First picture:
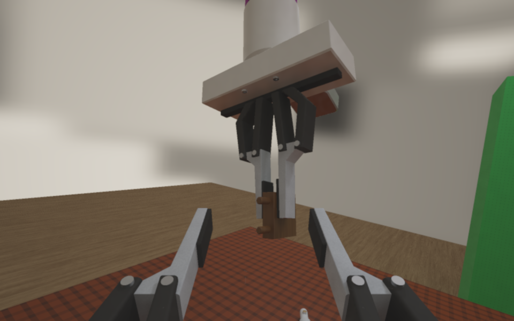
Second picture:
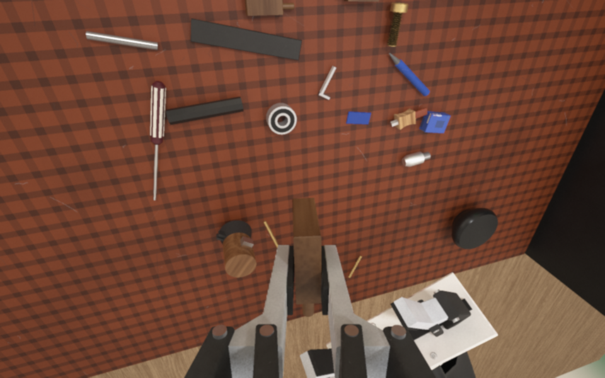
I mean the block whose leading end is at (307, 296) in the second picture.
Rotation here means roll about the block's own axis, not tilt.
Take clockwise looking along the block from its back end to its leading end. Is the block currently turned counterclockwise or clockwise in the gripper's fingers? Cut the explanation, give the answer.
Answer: counterclockwise
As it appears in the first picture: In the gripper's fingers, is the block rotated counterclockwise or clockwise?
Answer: clockwise
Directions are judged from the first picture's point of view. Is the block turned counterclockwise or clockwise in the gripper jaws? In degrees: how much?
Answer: 3° clockwise
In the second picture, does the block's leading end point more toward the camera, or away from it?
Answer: away
